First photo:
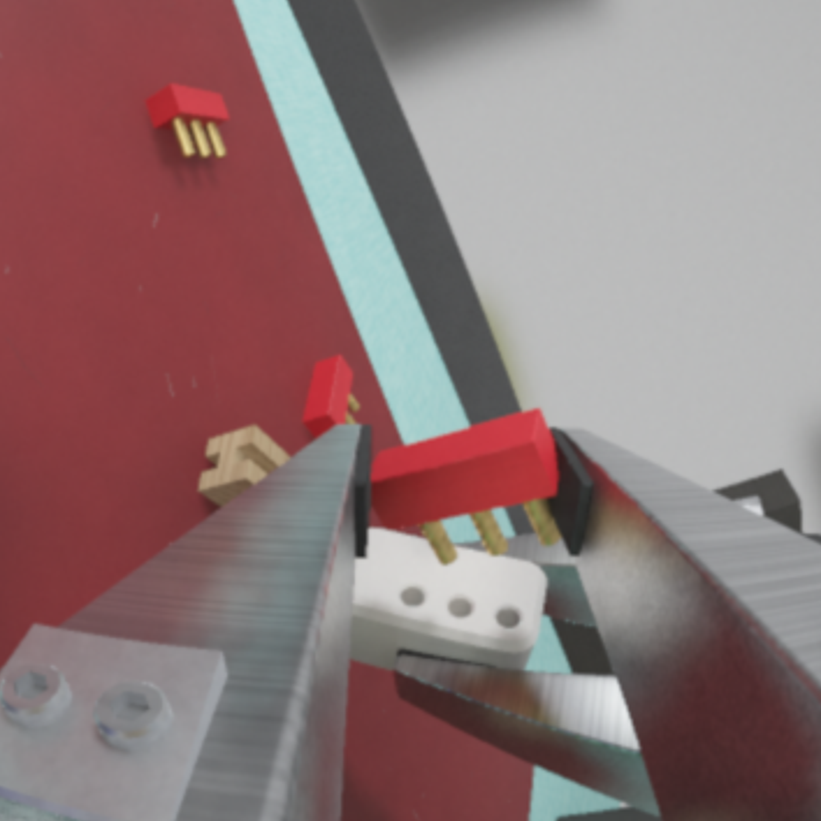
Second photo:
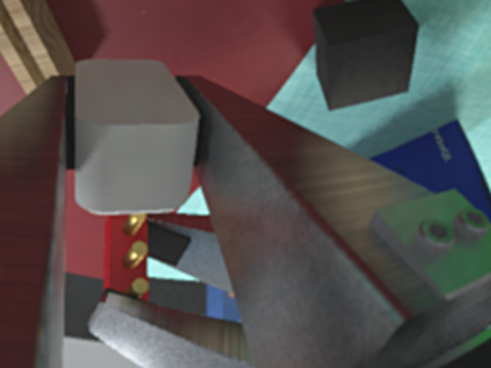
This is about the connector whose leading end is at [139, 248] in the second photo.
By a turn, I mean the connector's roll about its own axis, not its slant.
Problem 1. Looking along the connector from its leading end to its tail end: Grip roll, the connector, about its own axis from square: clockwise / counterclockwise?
counterclockwise

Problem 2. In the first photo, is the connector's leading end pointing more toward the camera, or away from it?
away

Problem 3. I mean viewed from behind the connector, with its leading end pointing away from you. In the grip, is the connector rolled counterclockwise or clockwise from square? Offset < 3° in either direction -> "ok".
clockwise

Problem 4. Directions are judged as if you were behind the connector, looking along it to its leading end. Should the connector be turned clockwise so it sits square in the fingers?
no

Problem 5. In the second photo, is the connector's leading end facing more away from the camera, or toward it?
toward

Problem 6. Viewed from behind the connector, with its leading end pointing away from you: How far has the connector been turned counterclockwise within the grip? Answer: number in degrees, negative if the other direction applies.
-19.0
